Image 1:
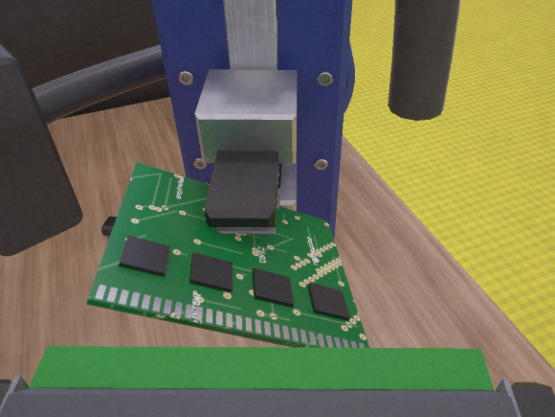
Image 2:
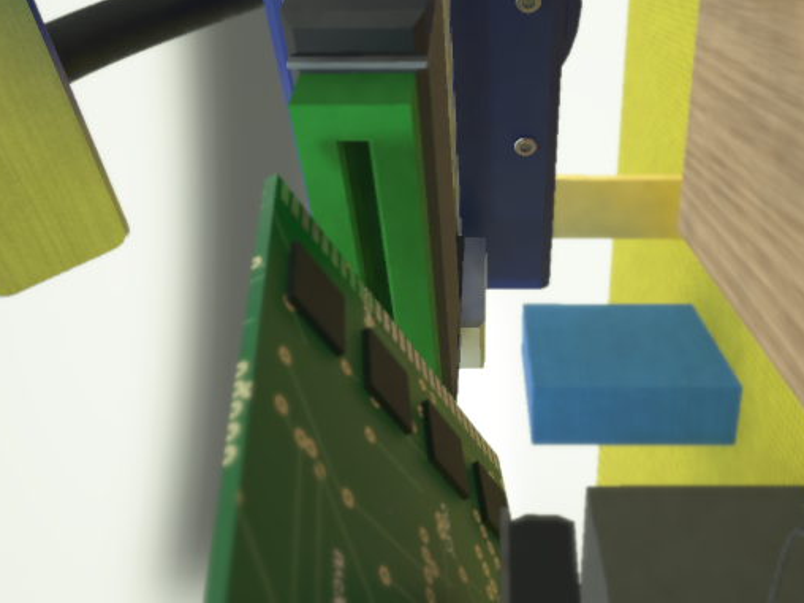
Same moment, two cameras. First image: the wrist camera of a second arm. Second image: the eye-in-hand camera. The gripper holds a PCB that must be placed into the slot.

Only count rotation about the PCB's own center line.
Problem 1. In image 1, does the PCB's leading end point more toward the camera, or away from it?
Toward

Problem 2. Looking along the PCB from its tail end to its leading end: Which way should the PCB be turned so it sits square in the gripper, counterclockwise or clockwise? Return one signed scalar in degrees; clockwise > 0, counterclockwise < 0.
+25

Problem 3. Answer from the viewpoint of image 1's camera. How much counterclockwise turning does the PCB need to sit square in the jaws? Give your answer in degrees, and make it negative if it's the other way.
+25
